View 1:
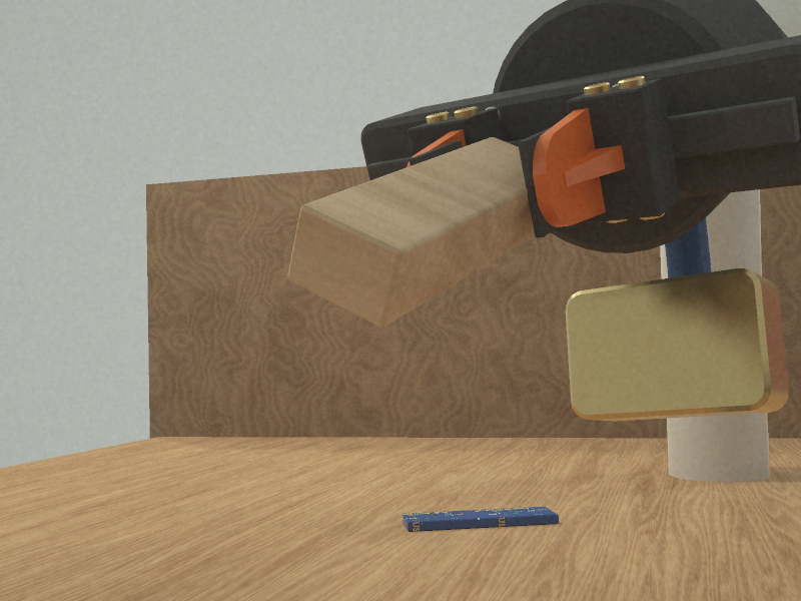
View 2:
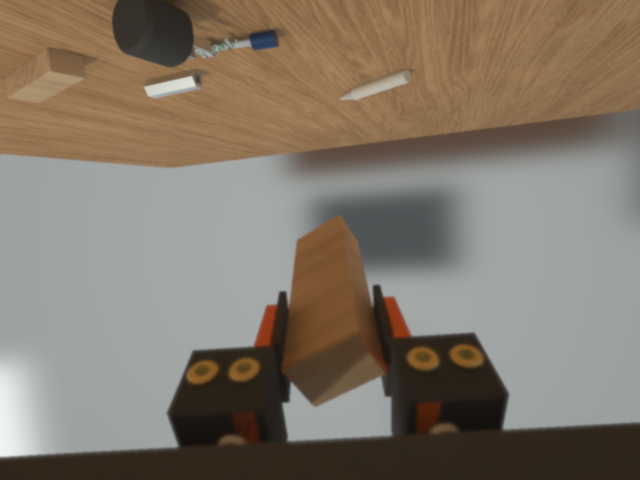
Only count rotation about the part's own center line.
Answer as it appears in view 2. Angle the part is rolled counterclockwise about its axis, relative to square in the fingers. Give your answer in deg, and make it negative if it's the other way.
28.4
